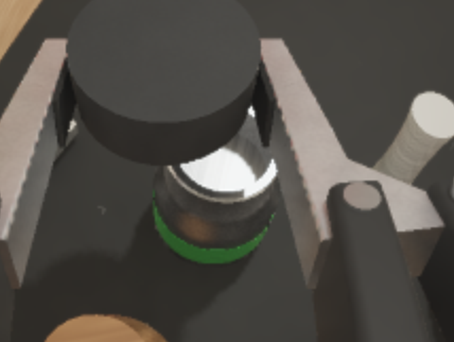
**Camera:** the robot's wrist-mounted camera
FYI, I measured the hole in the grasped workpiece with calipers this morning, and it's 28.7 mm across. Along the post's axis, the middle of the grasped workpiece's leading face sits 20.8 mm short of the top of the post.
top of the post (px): (224,146)
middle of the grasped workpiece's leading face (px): (163,89)
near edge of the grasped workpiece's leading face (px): (152,166)
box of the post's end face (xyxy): [167, 100, 281, 198]
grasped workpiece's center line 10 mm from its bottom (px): (163,54)
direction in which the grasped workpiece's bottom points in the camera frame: [0.00, 0.66, 0.75]
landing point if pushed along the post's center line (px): (163,146)
